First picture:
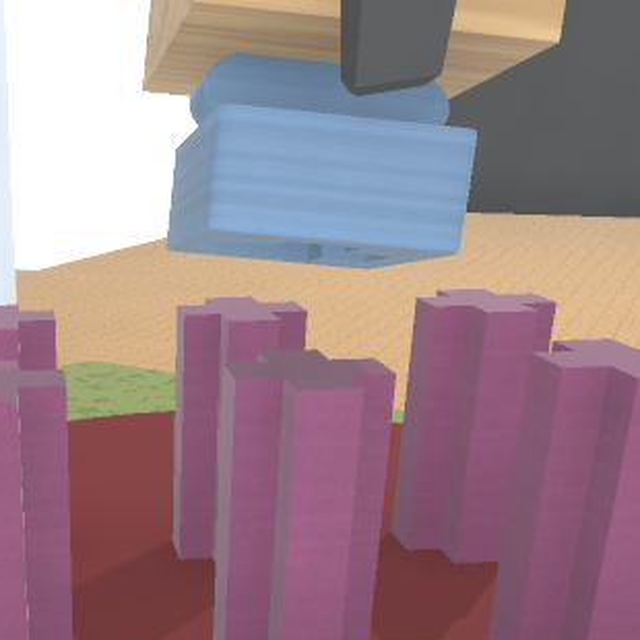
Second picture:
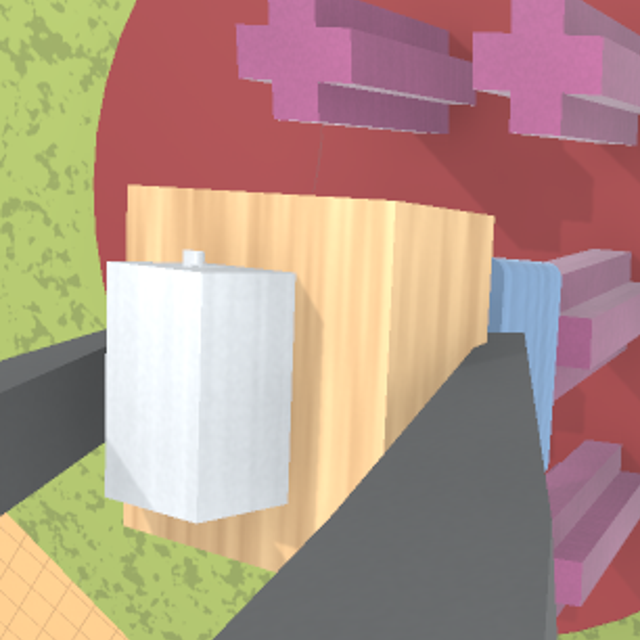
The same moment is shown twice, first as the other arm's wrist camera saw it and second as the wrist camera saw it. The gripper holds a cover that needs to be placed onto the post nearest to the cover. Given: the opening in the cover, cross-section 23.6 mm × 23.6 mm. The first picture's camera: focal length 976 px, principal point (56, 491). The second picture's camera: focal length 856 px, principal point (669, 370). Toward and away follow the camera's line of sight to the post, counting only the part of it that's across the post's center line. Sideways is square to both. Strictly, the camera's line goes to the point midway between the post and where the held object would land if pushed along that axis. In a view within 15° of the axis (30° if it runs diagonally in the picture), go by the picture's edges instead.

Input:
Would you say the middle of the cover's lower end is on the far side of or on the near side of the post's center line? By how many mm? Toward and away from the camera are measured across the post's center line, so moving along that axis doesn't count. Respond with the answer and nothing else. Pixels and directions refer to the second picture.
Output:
4 mm to the far side
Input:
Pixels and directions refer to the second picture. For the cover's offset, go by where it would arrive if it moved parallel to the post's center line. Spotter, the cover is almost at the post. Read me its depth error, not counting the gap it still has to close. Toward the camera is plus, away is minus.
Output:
-4 mm
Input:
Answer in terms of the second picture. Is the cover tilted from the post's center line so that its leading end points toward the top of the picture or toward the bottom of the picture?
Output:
Down
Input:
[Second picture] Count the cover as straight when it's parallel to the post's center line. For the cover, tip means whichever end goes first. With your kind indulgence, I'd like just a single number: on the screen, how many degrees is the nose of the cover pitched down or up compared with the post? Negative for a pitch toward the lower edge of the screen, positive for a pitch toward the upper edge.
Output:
-12.0°
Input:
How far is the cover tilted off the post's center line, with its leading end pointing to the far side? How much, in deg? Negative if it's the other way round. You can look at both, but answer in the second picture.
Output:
-7.4
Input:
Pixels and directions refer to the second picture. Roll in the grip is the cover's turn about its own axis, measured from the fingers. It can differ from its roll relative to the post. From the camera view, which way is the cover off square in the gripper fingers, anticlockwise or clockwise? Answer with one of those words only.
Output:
clockwise
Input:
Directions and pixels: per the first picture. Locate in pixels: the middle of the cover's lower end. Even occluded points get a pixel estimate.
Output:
(298, 252)
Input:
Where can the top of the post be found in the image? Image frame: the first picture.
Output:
(307, 368)
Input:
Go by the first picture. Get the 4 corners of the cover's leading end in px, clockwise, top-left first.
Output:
(163, 250), (207, 229), (466, 253), (368, 269)
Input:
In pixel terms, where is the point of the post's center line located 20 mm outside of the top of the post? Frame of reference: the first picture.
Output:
(316, 226)
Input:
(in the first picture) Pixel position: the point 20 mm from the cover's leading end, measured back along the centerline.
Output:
(316, 105)
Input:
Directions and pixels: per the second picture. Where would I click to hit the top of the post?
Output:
(530, 337)
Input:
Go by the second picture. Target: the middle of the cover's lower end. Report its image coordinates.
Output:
(467, 359)
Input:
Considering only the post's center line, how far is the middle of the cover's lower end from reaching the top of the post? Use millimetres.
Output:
16 mm
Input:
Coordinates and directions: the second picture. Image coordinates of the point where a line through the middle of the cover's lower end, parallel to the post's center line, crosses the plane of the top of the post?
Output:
(507, 341)
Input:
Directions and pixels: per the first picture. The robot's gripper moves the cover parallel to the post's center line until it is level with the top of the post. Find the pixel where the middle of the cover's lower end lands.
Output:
(291, 361)
